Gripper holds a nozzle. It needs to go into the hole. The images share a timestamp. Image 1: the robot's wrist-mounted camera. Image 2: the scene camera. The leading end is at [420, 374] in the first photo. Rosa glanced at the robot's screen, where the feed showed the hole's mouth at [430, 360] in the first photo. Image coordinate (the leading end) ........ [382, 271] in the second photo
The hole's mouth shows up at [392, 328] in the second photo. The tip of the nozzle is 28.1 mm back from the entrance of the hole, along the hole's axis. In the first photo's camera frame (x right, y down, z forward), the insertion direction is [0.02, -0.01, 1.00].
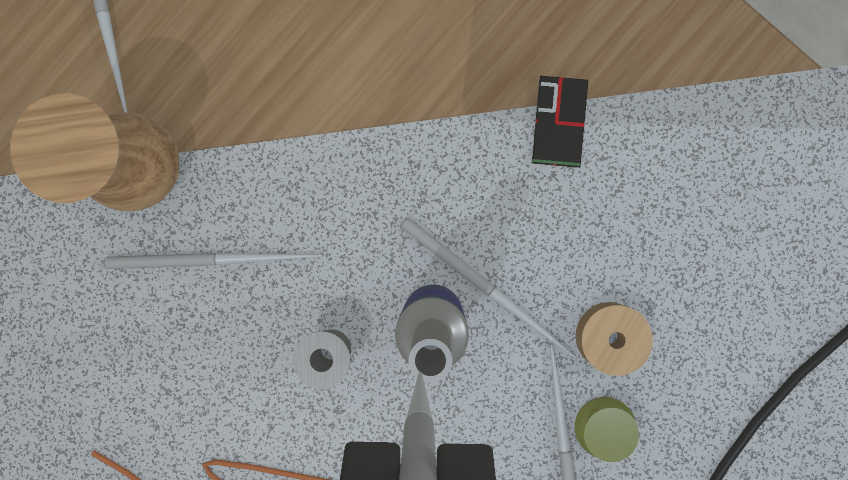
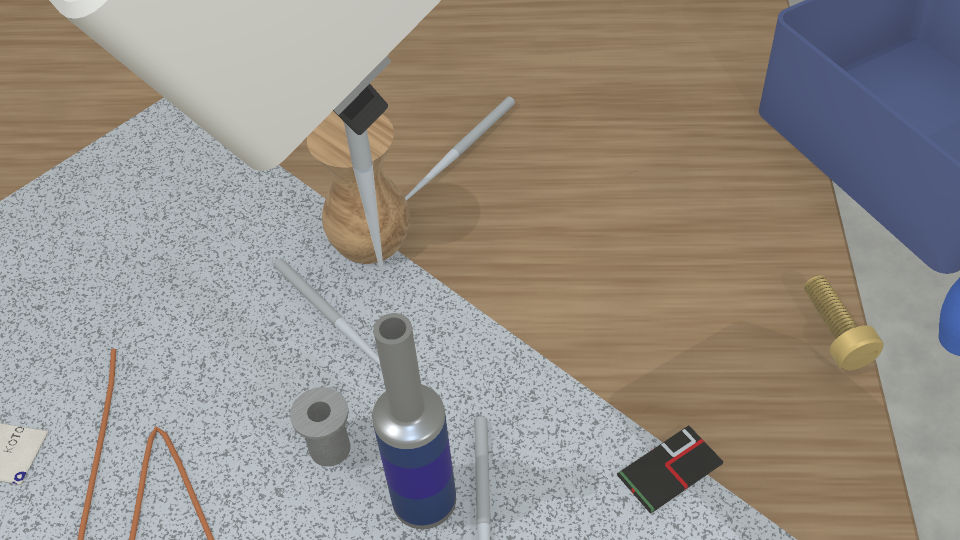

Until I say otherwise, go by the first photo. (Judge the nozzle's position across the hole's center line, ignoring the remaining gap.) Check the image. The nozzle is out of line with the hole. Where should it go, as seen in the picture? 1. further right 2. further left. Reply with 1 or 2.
1
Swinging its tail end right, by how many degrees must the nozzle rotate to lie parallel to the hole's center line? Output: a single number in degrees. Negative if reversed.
-1
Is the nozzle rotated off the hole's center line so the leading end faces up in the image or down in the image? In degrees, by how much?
0°
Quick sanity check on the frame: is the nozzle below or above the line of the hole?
Above
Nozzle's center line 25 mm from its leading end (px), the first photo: [419, 395]
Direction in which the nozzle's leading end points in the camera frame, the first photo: [0.00, -0.02, 1.00]
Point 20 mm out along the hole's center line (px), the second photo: [386, 293]
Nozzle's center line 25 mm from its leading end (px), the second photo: [373, 222]
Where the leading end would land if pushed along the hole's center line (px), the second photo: [391, 322]
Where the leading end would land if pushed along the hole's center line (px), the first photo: [422, 356]
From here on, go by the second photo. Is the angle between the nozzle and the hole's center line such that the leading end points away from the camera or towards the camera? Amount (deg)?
1° away
